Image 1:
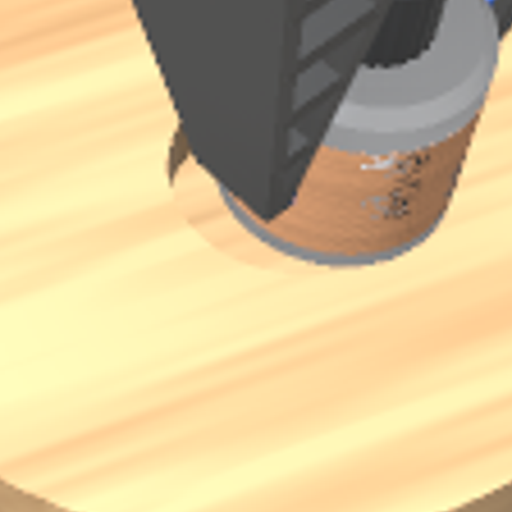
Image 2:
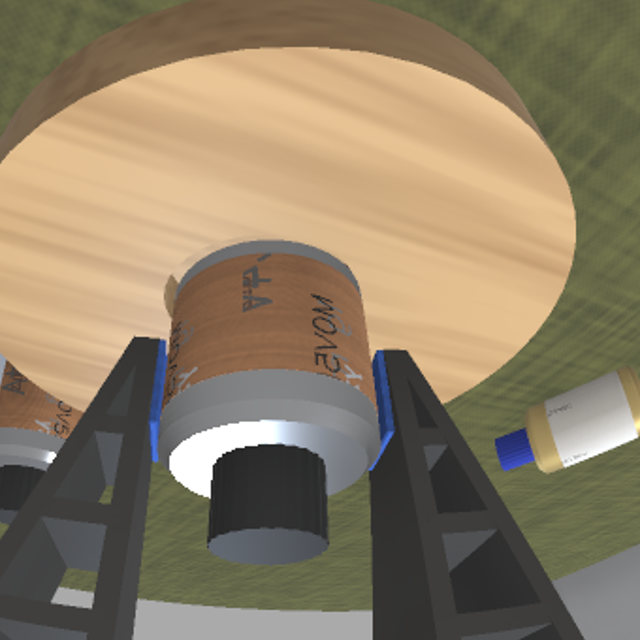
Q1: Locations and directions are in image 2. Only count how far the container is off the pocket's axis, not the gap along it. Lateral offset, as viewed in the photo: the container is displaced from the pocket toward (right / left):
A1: Right
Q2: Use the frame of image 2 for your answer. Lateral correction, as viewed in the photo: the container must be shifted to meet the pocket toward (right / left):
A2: Left
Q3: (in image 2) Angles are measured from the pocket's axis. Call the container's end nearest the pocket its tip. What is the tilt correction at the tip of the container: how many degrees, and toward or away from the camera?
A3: 4.3° toward the camera
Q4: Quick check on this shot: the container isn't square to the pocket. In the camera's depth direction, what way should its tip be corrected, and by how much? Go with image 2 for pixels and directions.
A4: Toward the camera, 4.3°
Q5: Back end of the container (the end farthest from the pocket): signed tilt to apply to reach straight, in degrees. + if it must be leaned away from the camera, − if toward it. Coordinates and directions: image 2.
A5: 4.3°
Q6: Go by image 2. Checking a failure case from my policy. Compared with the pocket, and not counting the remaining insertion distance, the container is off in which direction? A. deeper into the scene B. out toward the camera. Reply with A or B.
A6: B
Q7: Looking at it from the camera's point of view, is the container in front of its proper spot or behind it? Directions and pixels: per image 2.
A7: front
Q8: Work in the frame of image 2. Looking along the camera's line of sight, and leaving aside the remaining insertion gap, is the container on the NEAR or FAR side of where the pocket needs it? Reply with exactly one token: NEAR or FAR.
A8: NEAR
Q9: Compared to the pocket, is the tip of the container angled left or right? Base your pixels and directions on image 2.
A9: Right.
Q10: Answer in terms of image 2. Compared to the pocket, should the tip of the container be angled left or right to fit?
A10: Left.
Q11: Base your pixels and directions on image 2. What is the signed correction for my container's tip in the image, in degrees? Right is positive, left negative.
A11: -1.8°
